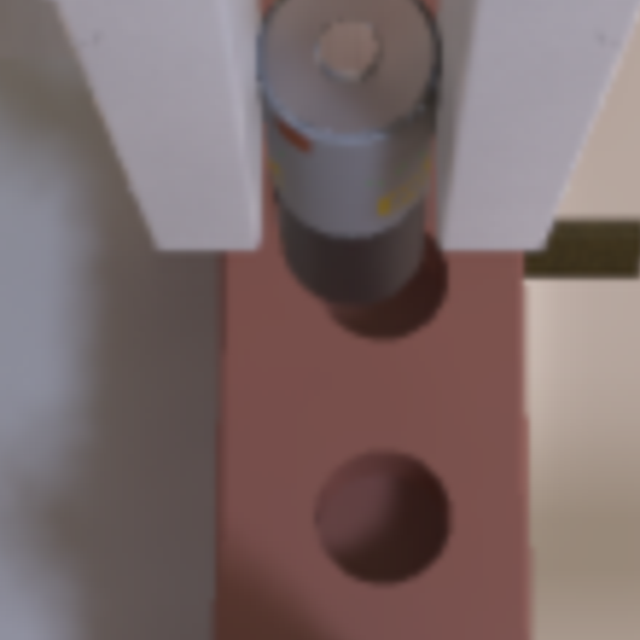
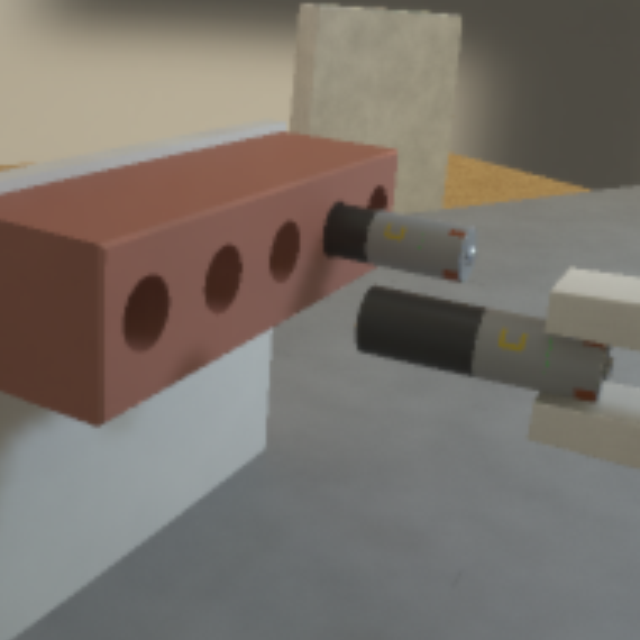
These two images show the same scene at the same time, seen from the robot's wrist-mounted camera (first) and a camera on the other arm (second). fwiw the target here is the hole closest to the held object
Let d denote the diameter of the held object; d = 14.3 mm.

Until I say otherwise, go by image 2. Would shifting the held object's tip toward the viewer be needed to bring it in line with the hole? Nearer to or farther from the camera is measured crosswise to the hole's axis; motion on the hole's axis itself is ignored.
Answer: Yes

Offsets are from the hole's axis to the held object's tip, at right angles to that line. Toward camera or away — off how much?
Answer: 7 mm away from the camera.

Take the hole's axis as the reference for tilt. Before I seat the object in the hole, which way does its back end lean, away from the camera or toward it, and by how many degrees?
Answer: Away from the camera, by 3 degrees.

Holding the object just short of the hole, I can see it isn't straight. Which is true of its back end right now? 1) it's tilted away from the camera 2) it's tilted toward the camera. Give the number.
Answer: 1

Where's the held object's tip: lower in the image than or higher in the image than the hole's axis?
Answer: Lower

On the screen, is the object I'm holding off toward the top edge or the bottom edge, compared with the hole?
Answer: bottom

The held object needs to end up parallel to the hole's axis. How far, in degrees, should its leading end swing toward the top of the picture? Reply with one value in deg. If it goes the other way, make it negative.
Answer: 1
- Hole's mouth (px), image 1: (382, 276)
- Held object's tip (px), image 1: (352, 237)
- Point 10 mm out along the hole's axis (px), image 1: (383, 248)
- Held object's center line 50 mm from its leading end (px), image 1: (348, 52)
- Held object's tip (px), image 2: (366, 318)
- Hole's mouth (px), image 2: (223, 279)
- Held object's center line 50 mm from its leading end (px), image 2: (605, 367)
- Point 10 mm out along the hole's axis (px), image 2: (264, 289)
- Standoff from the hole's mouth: 31 mm
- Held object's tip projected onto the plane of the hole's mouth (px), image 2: (237, 288)
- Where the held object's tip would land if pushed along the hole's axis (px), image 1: (352, 326)

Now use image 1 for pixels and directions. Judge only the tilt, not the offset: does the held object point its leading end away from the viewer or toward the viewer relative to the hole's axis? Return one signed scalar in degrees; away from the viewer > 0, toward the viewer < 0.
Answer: 3

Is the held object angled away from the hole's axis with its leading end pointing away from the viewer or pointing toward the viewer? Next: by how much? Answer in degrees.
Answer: Away, 3 degrees

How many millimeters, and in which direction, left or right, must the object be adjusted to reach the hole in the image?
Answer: 3 mm, right

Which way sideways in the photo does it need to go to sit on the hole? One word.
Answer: right

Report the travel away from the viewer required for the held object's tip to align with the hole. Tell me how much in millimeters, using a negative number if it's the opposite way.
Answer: 6

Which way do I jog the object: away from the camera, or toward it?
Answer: away
